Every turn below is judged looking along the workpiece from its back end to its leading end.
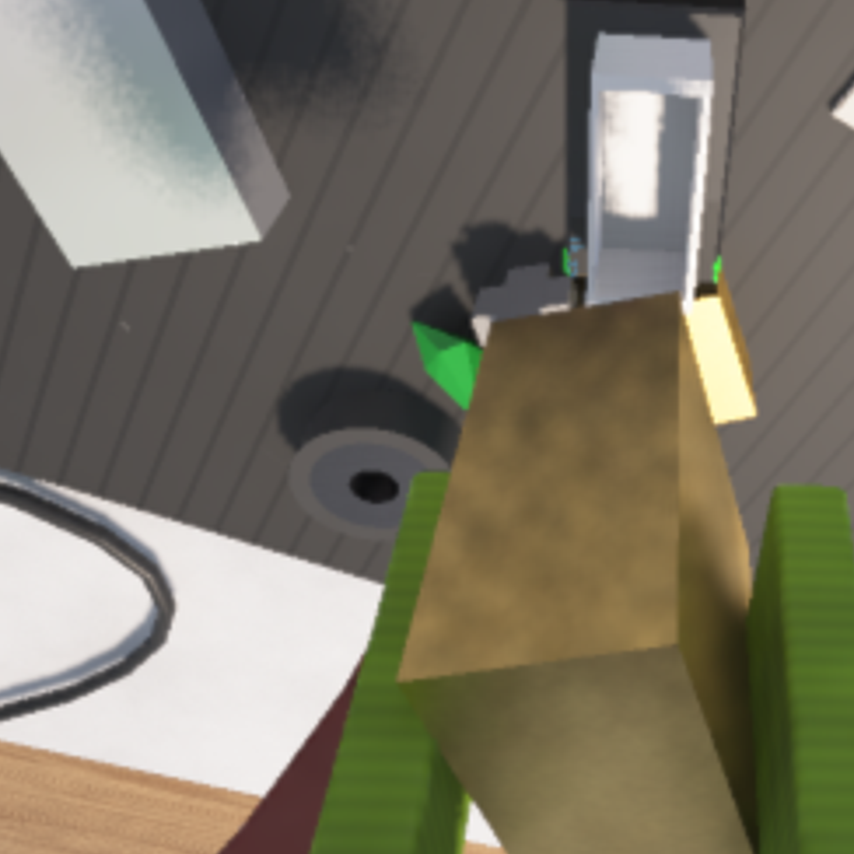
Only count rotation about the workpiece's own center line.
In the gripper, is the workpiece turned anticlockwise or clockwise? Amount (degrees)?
15.5° anticlockwise
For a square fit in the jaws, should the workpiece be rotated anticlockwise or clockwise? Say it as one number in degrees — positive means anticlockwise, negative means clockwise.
-15.5
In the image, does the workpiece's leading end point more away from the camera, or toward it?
Away
